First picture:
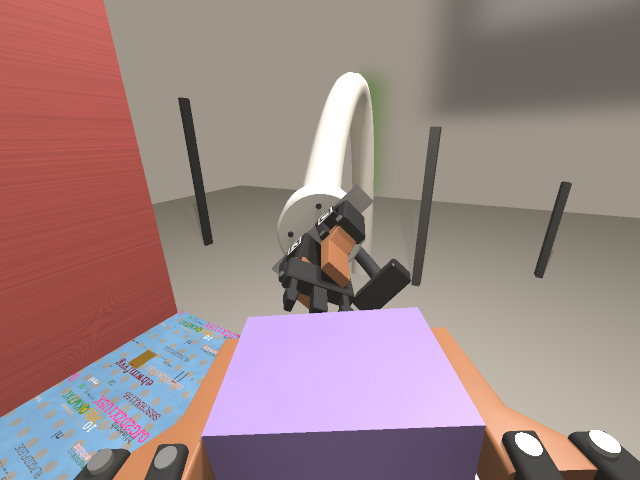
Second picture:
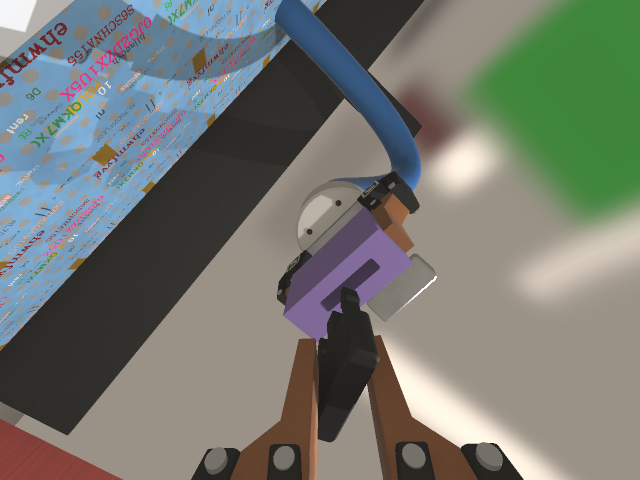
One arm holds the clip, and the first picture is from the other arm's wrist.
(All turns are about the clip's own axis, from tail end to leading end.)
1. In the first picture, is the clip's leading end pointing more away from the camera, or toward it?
toward
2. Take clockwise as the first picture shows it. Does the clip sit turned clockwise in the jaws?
no
